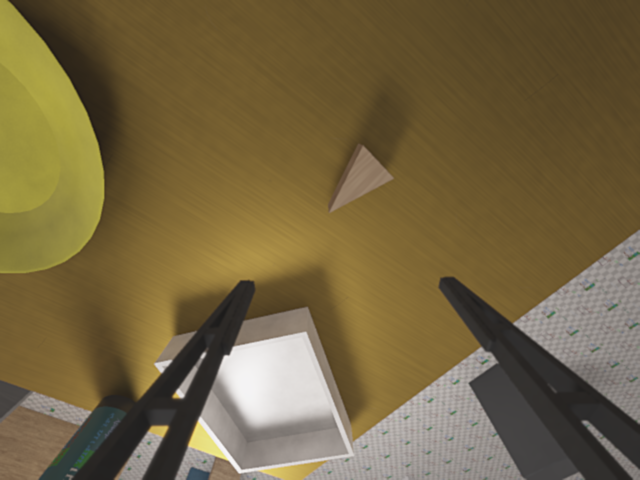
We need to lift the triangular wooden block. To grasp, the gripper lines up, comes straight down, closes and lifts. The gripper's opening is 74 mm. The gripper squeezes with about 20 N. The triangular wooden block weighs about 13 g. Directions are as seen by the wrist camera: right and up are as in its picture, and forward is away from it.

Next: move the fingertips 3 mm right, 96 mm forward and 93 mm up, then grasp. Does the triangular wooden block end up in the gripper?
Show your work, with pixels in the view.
Open fingertips: (290, 145) and (384, 143)
Their height above the table: 4 mm
Way in: clear.
The fingers overlap it by 19 mm from their tips.
They only catch its edge, so the first finger pushes it aside.
Answer: No

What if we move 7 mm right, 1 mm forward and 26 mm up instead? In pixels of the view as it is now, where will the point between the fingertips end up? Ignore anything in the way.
(364, 219)

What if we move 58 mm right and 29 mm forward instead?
(453, 274)
